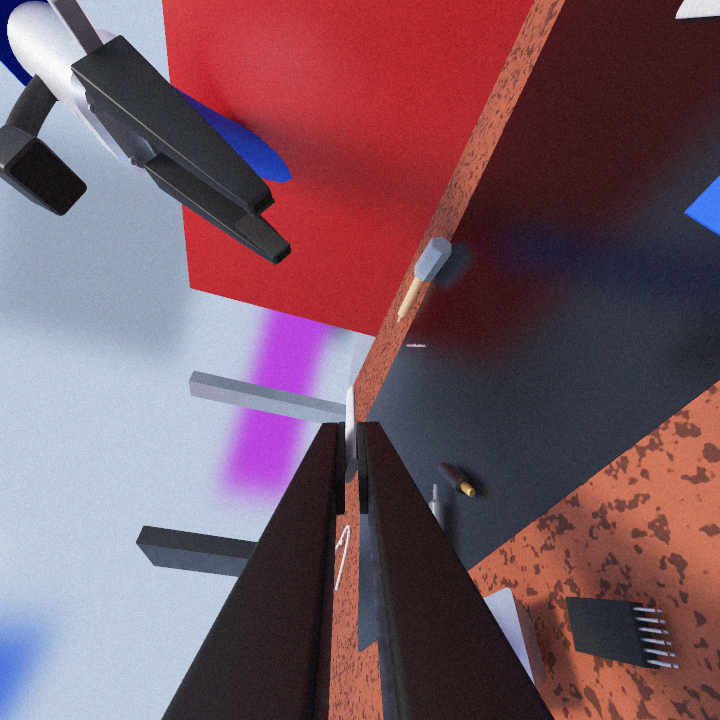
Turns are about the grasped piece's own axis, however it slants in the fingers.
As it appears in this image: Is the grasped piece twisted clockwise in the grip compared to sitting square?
yes

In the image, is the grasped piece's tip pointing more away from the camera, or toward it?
away
